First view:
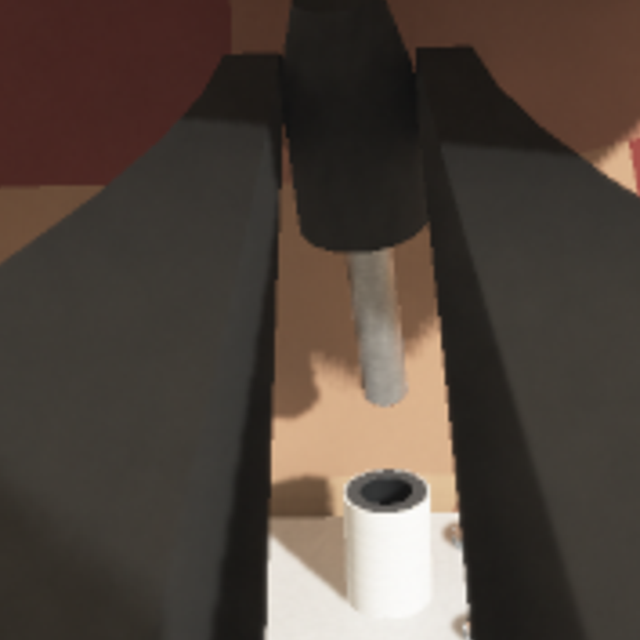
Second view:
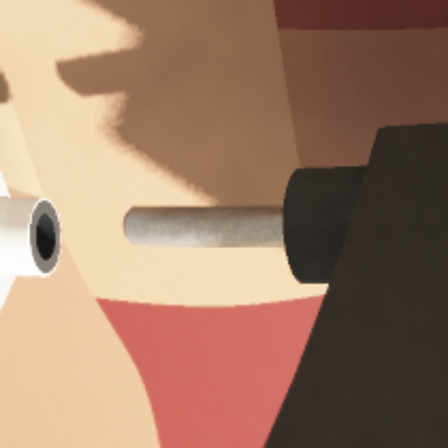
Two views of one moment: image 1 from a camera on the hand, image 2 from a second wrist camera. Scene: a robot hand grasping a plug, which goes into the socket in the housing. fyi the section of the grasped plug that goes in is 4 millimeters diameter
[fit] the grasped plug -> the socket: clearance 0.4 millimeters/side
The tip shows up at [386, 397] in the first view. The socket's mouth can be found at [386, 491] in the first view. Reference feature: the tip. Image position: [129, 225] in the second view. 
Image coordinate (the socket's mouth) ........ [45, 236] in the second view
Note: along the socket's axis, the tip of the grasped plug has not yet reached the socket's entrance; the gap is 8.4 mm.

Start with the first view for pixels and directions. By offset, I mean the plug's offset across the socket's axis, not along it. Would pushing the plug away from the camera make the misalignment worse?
Yes
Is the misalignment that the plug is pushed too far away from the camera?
Yes
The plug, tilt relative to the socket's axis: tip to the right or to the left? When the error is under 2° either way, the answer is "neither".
Right
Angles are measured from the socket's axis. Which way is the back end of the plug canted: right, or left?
It's canted left.
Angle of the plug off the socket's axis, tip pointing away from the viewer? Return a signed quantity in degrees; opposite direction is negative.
+6
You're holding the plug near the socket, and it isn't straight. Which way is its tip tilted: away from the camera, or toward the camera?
away
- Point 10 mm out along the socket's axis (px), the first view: [383, 393]
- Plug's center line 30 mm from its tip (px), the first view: [348, 88]
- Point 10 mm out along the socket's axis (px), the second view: [139, 238]
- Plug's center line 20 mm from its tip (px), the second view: [323, 225]
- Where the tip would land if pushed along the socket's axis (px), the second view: [52, 224]
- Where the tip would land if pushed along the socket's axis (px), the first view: [388, 478]
